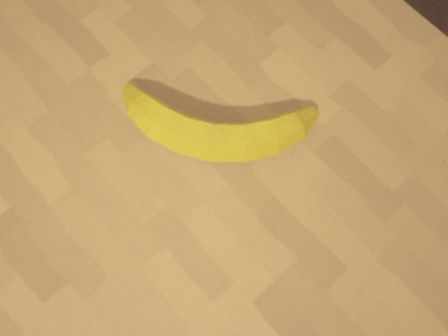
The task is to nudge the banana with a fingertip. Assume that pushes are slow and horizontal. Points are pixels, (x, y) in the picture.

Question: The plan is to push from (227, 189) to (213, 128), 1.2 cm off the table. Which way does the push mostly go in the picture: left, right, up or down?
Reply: up

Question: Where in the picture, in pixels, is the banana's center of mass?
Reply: (214, 130)

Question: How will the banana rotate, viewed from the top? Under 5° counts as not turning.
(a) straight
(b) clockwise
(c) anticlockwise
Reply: a
